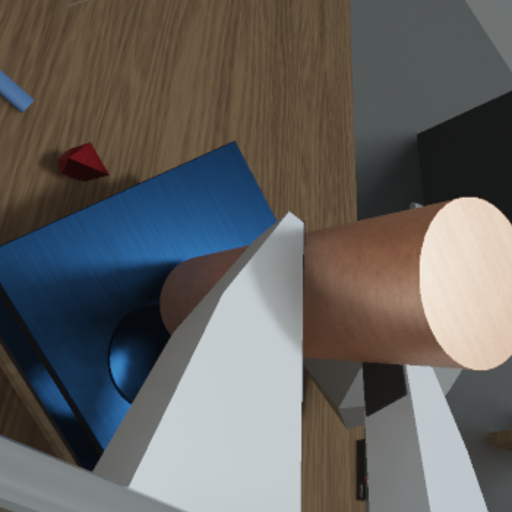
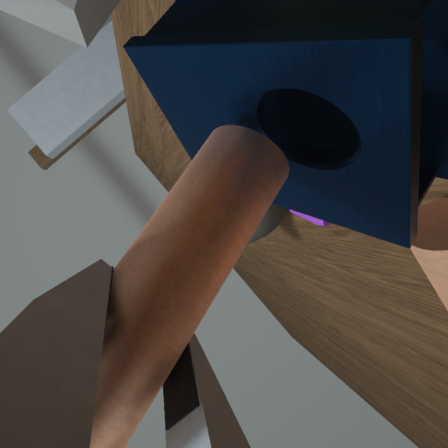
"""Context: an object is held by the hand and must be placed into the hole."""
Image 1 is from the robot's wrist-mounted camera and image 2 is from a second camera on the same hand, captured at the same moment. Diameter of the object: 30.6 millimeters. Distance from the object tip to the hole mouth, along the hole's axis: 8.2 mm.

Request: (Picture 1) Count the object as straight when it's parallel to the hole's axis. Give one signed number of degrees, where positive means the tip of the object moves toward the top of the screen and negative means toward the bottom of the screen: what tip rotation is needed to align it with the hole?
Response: -3.9
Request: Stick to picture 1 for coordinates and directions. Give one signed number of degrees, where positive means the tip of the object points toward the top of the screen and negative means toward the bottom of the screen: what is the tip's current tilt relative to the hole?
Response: 3.9
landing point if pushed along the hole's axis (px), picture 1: (193, 305)
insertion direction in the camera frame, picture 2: [0.60, -0.77, 0.21]
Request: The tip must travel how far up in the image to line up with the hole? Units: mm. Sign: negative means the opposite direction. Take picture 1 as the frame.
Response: -14.3
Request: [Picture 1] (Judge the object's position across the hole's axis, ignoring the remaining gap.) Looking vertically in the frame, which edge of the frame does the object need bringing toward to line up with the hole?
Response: The bottom edge
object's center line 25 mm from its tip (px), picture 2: (211, 211)
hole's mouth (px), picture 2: (301, 132)
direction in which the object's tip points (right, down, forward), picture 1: [-0.61, 0.13, 0.78]
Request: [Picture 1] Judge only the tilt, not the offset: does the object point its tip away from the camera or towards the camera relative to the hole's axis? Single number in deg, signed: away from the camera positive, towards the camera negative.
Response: 3.4
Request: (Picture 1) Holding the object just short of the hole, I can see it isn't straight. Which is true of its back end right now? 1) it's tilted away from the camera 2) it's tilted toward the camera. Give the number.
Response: 2
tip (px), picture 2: (247, 156)
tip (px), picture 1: (205, 302)
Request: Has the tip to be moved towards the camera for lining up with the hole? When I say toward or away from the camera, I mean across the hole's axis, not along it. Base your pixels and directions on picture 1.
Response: yes
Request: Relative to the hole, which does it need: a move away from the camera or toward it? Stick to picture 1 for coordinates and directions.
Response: toward
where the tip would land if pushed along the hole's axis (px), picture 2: (259, 140)
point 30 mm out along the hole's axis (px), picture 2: (249, 206)
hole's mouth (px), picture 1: (162, 354)
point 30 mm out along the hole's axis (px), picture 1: (209, 350)
